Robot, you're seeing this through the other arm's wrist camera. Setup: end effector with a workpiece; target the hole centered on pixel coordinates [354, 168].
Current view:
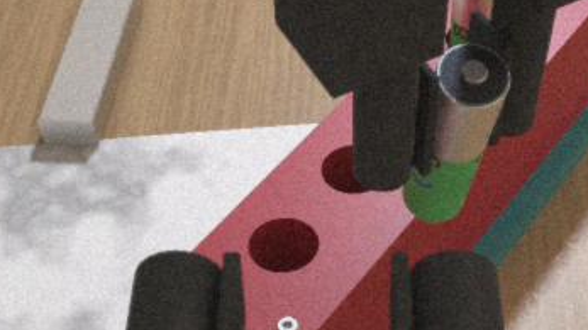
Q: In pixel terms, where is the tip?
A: (432, 195)
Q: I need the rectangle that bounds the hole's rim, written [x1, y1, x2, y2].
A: [320, 144, 388, 193]
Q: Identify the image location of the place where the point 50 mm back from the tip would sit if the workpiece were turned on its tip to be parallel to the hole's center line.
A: (441, 21)
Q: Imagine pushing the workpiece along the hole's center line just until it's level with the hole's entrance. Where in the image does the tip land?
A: (431, 219)
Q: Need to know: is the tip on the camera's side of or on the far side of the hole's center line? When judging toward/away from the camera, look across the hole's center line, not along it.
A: camera's side
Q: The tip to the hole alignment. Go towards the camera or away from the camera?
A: away
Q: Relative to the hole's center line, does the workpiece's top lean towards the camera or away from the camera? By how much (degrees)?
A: towards, 15 degrees
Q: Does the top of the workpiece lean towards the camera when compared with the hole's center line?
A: yes
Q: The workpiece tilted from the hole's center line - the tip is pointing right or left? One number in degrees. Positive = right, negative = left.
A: -7
